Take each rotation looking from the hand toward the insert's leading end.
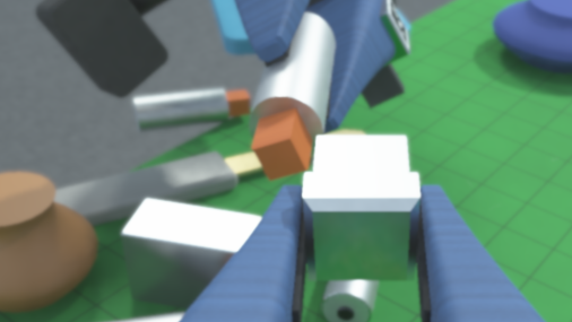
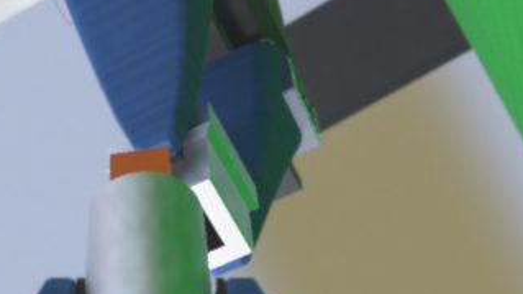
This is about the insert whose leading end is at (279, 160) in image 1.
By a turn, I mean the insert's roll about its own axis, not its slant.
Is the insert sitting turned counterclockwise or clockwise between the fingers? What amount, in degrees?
counterclockwise, 8°

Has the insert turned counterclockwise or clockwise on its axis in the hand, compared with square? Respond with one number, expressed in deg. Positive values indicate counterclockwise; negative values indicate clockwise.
8
